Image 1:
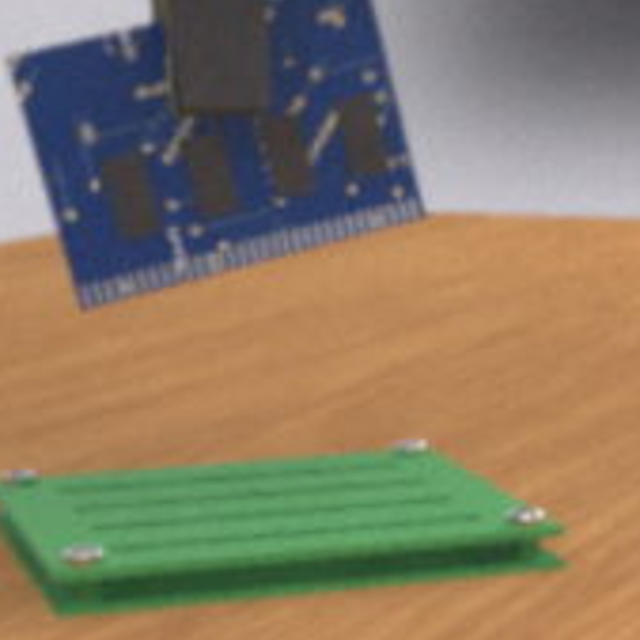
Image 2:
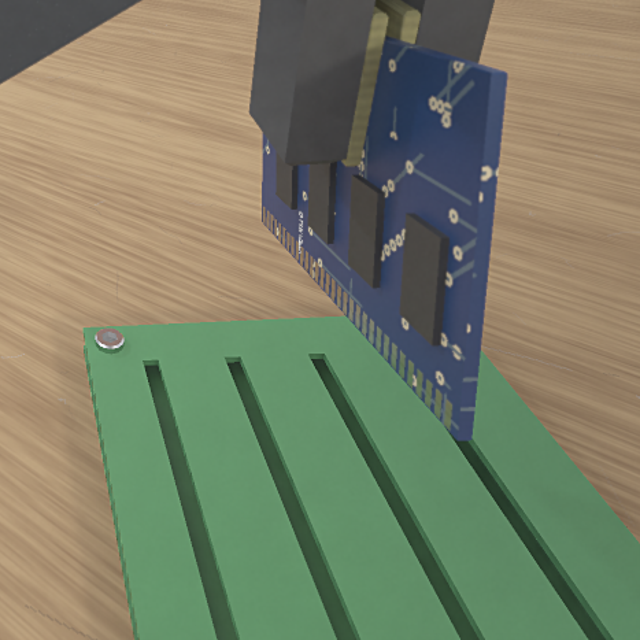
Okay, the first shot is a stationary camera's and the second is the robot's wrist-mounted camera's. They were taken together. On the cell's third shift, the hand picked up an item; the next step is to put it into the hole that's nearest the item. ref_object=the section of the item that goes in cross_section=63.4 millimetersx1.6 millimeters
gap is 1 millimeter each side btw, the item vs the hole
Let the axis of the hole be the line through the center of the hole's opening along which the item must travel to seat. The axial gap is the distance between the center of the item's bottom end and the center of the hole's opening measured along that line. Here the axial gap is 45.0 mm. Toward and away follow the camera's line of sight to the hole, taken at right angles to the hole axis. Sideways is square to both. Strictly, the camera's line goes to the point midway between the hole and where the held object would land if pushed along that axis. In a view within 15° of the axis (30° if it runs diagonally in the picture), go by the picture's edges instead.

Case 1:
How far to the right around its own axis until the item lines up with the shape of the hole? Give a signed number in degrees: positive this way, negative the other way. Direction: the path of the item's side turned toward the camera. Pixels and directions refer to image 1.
0
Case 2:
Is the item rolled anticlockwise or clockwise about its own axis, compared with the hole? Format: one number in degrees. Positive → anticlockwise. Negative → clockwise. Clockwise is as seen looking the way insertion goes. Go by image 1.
0
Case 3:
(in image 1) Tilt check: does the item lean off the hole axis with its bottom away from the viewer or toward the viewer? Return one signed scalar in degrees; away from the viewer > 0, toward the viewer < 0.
3
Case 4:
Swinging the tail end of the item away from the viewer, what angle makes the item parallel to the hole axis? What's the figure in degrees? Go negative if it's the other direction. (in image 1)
3
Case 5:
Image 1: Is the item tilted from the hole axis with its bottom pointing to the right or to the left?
Right
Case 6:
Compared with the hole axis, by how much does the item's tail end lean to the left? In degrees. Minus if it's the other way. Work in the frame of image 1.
12
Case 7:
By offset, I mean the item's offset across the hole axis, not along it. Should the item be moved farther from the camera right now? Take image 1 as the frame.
No
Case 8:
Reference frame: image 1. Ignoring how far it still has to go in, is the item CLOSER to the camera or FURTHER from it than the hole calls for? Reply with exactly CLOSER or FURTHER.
FURTHER
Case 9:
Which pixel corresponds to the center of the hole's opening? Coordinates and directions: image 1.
[276, 513]
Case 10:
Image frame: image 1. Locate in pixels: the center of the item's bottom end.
[257, 262]
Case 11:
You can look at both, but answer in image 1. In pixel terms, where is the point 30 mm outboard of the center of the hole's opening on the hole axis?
[268, 348]
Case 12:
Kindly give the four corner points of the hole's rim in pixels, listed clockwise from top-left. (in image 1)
[89, 526], [448, 496], [454, 500], [93, 530]
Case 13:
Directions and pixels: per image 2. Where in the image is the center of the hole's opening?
[287, 489]
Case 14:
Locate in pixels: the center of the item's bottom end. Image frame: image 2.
[338, 303]
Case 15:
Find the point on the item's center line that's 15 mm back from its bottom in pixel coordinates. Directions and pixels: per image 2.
[342, 215]
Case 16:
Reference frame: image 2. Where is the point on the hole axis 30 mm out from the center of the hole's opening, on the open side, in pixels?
[307, 374]
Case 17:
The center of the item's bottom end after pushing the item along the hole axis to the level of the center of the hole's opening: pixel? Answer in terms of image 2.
[303, 486]
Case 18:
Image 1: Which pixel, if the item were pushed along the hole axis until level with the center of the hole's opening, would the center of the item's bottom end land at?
[269, 510]
